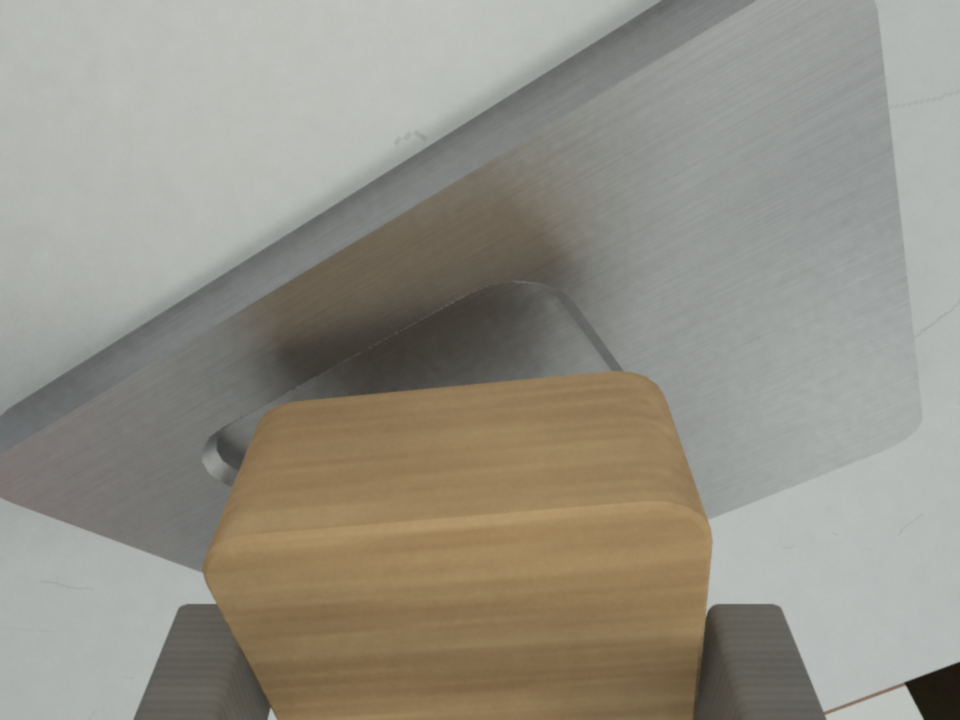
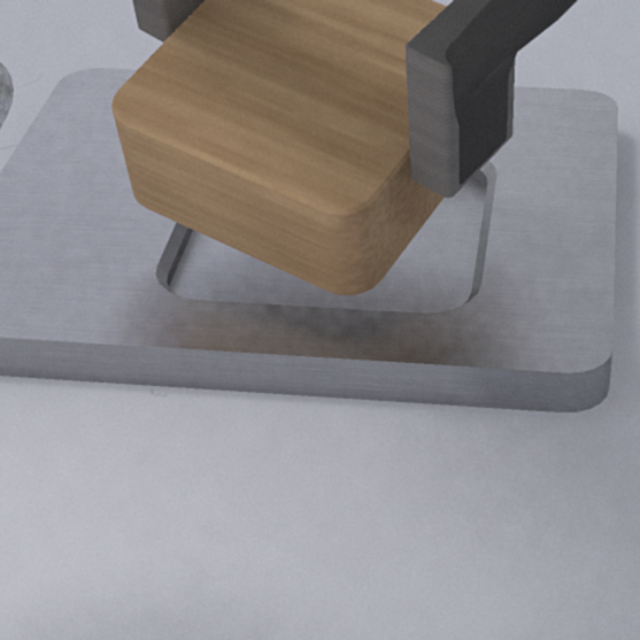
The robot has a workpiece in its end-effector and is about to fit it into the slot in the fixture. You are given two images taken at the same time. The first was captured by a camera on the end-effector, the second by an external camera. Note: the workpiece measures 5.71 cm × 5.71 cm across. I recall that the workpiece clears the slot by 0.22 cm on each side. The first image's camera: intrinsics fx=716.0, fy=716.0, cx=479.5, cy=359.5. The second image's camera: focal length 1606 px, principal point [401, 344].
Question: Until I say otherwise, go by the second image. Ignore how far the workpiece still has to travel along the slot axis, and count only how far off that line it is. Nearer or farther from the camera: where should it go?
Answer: farther
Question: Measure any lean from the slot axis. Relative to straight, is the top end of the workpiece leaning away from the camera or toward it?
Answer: It leans 18 degrees toward the camera.
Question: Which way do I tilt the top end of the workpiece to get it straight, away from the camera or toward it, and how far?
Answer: Away from the camera, 18 degrees
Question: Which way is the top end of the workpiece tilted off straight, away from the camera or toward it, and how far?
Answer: Toward the camera, 18 degrees
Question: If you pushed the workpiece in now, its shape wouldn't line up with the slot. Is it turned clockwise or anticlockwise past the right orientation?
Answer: It's turned clockwise past it.
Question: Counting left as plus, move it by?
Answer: -3.2 mm
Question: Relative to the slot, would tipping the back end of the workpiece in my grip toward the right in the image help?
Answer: Yes
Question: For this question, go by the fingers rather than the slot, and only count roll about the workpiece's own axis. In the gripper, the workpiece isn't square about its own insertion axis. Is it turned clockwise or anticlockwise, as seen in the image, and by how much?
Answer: anticlockwise, 7°
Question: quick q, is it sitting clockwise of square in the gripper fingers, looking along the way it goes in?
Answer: no
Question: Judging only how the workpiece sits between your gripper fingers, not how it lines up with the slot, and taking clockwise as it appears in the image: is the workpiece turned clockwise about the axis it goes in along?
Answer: No
